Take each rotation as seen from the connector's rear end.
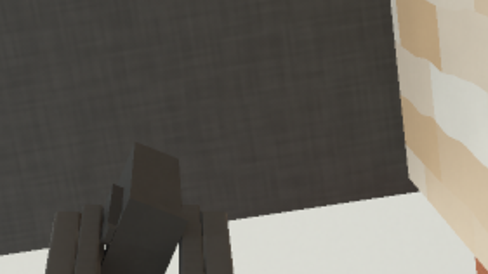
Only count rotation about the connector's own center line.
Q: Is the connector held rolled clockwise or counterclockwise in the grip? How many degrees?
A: 22° clockwise
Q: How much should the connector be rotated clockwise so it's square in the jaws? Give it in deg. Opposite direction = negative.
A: -22
